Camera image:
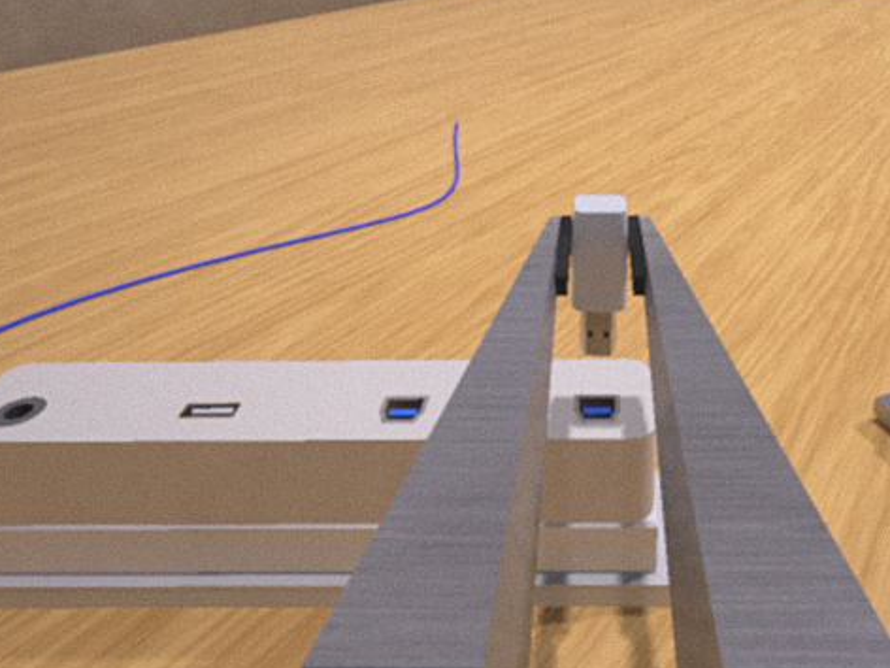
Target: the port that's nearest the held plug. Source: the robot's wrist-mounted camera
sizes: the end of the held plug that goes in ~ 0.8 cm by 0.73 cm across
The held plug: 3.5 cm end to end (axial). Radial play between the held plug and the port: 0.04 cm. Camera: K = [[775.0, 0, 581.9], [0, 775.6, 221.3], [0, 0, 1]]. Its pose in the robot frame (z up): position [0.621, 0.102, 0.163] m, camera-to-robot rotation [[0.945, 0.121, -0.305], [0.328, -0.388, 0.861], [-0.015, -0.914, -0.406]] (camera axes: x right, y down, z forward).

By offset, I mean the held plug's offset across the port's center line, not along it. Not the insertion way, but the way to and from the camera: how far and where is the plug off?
3.2 mm too close to the camera
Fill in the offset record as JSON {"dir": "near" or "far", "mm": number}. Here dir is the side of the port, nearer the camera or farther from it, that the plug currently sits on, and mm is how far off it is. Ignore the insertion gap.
{"dir": "near", "mm": 3.2}
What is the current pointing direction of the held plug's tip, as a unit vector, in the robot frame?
[-0.01, -0.03, -1.00]
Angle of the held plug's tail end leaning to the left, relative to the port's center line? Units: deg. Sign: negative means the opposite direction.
-1.2
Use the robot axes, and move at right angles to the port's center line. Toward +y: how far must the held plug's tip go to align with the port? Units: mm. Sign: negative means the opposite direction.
2.9
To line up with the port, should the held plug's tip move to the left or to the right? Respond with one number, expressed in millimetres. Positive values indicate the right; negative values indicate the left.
-0.3
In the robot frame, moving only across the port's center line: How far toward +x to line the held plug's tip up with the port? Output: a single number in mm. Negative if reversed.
-1.3
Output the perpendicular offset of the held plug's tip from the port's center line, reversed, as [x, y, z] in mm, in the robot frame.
[-1.3, 2.9, 0.0]
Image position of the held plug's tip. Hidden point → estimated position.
(597, 348)
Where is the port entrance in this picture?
(597, 408)
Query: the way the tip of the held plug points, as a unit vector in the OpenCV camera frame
[-0.01, 0.92, 0.38]
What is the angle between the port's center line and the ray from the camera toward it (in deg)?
52.5
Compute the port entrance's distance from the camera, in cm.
18.9 cm
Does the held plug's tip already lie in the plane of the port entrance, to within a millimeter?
no
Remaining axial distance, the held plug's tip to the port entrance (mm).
18.9 mm
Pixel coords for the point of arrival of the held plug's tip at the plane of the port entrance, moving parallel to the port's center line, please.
(598, 416)
